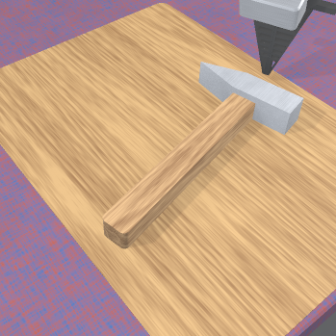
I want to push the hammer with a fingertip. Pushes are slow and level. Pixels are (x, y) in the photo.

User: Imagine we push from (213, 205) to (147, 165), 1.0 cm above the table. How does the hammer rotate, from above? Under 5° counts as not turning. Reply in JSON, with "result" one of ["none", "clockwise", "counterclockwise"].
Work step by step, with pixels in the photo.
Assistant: In the photo, it goes mostly left.
The center of mass is at (247, 103).
The push's line passes below the center of mass.
Pushing left, below the center of mass, turns it clockwise.
Answer: {"result": "clockwise"}
